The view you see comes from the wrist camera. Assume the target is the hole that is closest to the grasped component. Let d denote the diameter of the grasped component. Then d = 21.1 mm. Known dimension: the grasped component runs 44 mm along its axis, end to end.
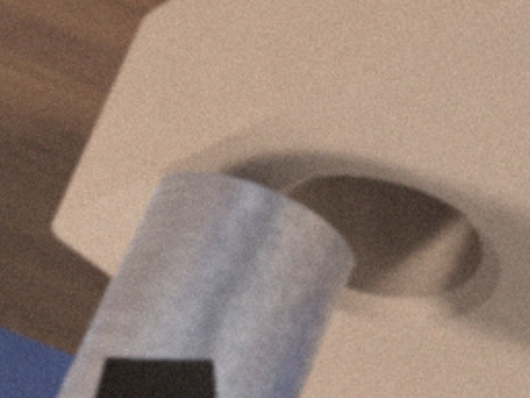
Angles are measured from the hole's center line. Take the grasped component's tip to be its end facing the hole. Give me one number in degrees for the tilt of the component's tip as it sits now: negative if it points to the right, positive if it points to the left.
-5°
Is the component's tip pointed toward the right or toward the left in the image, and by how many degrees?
Toward the right, 5°
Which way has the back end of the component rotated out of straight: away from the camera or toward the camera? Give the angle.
Away from the camera, 12°
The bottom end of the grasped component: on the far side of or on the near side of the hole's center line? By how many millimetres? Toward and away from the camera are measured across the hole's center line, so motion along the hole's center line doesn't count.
4.4 mm to the near side
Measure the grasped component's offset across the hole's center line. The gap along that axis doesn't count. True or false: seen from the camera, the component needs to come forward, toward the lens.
False
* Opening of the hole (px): (372, 254)
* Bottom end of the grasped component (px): (252, 227)
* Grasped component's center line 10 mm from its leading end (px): (214, 315)
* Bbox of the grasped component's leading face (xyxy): [155, 170, 353, 279]
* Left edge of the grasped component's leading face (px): (155, 190)
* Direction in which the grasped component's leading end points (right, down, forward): [0.40, -0.87, 0.30]
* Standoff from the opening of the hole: 3.9 mm
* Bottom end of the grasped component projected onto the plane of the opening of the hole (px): (262, 197)
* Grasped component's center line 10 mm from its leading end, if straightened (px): (225, 310)
